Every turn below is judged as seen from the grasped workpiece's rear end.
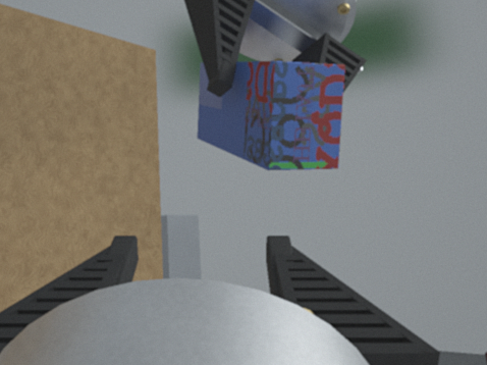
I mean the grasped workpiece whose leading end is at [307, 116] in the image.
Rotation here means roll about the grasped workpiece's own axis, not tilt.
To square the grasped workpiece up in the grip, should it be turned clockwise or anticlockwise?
Anticlockwise
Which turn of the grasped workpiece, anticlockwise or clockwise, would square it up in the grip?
Anticlockwise
